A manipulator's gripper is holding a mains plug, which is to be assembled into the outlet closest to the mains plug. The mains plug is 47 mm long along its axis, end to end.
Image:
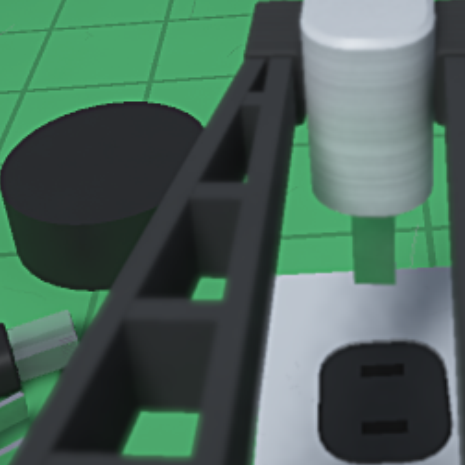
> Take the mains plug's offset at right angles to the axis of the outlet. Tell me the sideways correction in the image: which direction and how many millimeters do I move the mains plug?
Left, 0.7 mm

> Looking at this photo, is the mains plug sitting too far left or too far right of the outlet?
It's sitting too far right.

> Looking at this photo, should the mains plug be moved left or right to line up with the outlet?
It should be moved left.

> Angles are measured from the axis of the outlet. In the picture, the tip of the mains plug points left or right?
left

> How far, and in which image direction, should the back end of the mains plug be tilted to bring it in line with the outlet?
2° to the left

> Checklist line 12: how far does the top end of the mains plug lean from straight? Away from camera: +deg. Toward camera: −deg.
-2°

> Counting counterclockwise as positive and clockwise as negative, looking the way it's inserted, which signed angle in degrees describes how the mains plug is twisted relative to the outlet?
-3°

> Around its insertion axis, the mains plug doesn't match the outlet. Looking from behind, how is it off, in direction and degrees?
Clockwise by 3°

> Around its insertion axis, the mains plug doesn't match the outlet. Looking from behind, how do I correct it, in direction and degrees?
Counter-clockwise by 3°
